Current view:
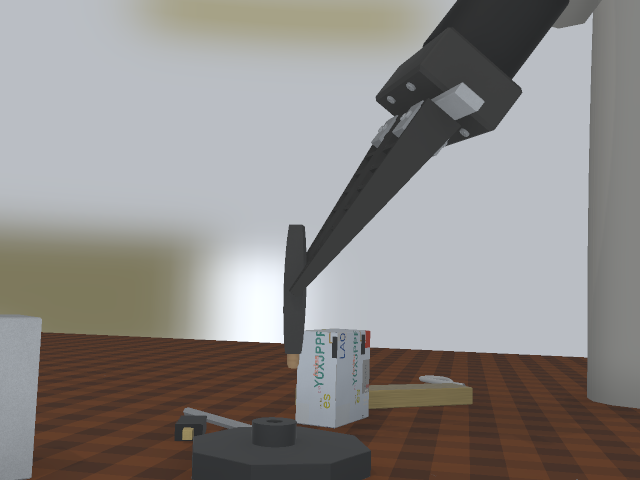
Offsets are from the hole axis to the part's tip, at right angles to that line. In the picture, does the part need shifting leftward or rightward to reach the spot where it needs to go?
It needs shifting leftward.
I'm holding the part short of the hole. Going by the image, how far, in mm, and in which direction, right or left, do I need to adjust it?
7.7 mm, left
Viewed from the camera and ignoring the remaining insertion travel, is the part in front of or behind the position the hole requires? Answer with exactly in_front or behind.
behind
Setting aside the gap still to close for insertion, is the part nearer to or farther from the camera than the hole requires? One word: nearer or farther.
farther
